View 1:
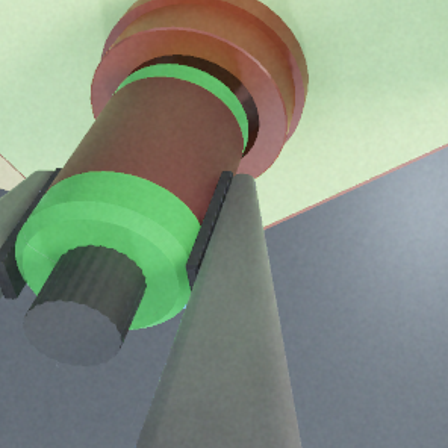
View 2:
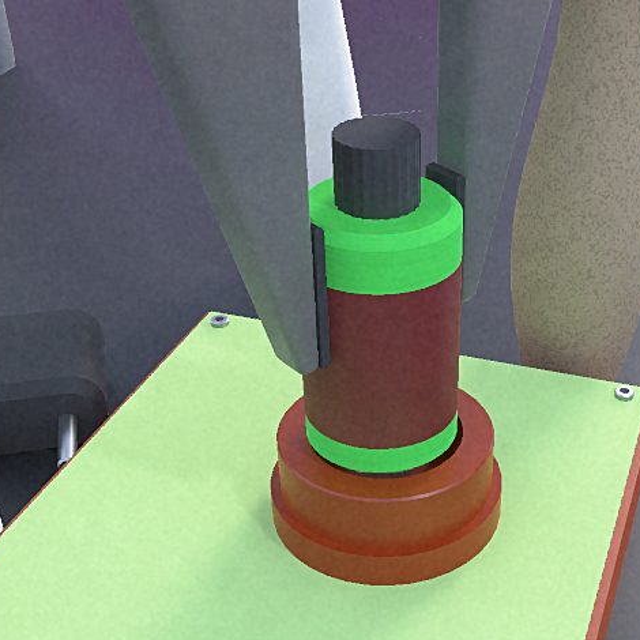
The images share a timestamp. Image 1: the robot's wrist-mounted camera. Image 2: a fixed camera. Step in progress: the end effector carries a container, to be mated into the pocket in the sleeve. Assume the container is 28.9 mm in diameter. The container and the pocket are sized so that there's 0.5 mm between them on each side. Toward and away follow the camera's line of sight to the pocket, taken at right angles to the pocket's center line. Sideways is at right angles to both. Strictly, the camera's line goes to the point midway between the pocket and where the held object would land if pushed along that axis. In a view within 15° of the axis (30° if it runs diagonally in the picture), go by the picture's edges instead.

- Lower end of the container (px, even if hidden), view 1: (183, 118)
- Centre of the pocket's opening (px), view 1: (189, 116)
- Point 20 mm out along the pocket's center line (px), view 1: (162, 170)
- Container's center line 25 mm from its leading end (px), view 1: (147, 189)
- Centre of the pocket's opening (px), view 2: (385, 430)
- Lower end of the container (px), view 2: (382, 433)
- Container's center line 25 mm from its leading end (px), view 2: (379, 322)
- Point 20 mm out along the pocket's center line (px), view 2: (384, 342)
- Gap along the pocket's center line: 0.2 mm
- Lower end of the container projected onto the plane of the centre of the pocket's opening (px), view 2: (382, 434)
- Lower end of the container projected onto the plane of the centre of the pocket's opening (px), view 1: (183, 117)
